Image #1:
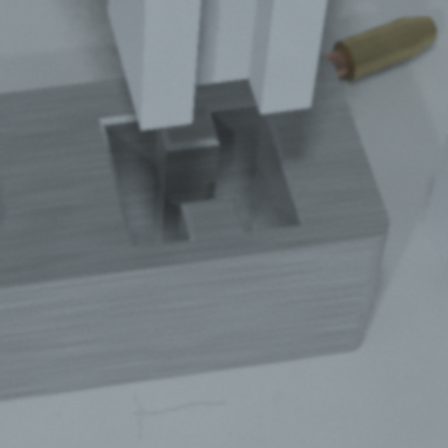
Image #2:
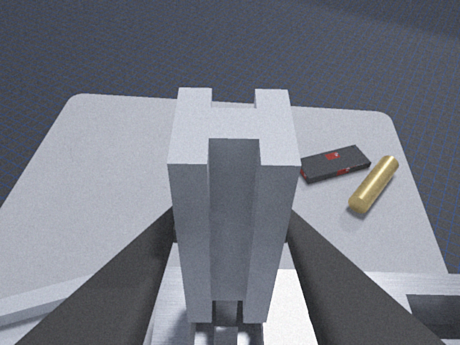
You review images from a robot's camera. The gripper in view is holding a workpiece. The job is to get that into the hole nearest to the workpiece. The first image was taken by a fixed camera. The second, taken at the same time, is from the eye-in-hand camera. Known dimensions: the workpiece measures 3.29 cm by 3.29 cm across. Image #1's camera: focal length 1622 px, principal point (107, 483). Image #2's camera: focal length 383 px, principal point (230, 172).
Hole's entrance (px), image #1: (200, 170)
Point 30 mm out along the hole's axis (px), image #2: (227, 281)
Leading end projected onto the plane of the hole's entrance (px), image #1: (199, 163)
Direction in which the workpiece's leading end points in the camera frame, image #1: [-0.01, 0.54, 0.84]
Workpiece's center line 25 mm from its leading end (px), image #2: (228, 255)
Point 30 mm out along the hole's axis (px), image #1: (209, 61)
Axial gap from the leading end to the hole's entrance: 28.9 mm
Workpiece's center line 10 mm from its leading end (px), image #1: (210, 18)
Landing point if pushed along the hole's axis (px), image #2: (226, 314)
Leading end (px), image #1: (207, 58)
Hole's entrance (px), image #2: (226, 310)
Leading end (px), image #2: (227, 286)
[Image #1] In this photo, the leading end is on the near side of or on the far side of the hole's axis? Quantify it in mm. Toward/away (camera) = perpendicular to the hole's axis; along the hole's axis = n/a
Far side, 1.8 mm
